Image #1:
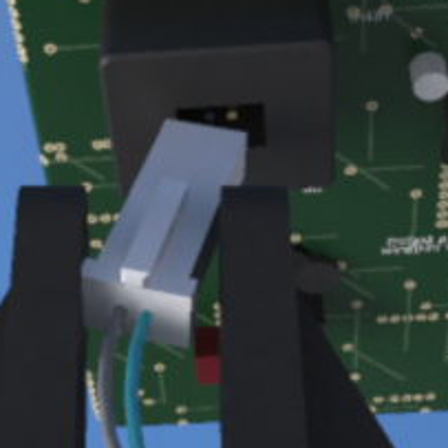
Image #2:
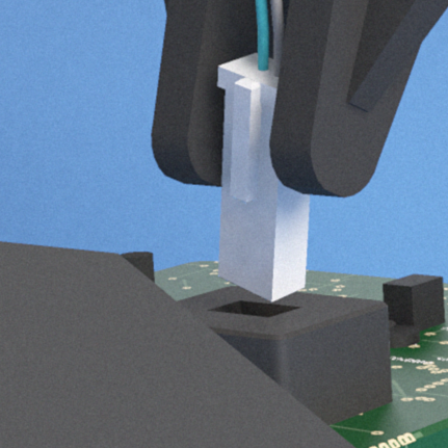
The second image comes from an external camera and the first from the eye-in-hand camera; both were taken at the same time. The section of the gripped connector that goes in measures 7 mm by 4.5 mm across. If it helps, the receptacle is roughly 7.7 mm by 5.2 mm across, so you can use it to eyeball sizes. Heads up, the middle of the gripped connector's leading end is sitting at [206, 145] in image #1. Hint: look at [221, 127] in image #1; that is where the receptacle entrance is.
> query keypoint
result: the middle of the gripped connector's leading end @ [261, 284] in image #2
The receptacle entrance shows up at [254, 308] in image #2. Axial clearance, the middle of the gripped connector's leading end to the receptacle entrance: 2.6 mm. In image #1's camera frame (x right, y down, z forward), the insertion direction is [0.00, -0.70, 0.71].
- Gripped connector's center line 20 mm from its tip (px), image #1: [140, 296]
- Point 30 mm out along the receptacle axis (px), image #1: [234, 413]
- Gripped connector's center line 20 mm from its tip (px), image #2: [270, 90]
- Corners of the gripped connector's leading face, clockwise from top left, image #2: [218, 278], [250, 264], [304, 289], [271, 304]
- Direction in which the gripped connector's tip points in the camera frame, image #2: [0.01, 0.91, 0.41]
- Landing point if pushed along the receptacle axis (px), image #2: [262, 310]
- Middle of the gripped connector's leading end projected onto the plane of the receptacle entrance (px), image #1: [205, 125]

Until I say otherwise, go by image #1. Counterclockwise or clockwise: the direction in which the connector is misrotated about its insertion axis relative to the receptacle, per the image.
clockwise

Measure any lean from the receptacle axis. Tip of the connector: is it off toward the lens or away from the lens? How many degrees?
Away from the lens, 9°

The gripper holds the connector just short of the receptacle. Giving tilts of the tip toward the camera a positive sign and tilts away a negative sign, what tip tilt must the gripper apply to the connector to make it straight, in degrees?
+9°

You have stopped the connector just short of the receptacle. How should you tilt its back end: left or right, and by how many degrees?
Right, 15°

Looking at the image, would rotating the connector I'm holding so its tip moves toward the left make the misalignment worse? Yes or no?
No

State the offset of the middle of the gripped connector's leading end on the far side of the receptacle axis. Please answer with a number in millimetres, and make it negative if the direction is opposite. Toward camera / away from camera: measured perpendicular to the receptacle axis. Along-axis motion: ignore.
-0.4

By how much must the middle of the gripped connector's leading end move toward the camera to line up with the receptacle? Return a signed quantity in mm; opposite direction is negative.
-0.4

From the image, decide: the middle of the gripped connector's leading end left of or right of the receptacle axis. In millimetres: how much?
Left, 1.4 mm

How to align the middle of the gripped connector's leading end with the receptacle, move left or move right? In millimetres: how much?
Right, 1.4 mm

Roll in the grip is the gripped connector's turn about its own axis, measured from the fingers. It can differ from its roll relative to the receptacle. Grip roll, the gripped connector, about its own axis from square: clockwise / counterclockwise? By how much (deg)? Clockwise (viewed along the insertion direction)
Clockwise, 1°
